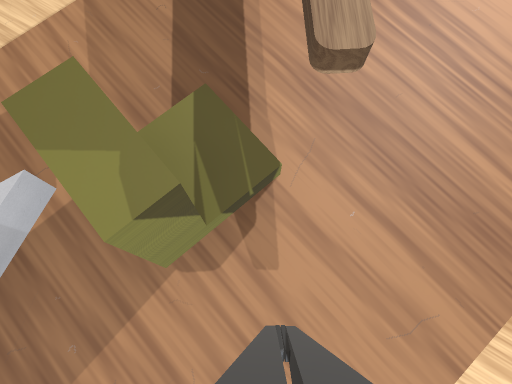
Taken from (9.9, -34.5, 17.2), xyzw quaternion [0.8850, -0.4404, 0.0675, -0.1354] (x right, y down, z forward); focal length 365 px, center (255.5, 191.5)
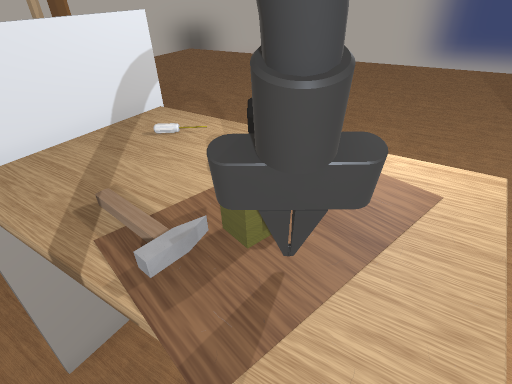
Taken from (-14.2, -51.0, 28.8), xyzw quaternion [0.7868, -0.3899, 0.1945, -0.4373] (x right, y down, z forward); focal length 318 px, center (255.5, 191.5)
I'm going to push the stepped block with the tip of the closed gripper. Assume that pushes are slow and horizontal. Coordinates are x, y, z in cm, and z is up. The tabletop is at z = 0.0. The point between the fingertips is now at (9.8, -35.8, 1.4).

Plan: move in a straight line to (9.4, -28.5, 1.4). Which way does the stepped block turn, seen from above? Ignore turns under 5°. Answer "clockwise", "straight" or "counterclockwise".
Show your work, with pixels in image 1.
The push goes from (280, 330) to (140, 229).
In image 1, it goes mostly left.
The center of mass is at (151, 173). Projected to the push's height, it's at (160, 185).
The push's line passes below the center of mass.
Pushing left, below the center of mass, turns it clockwise.
Answer: clockwise

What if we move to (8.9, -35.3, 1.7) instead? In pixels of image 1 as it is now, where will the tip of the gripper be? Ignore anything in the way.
(256, 340)

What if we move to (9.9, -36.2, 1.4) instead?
(290, 333)

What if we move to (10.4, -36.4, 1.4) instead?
(300, 324)

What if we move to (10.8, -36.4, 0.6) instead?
(302, 317)

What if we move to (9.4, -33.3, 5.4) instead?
(216, 295)
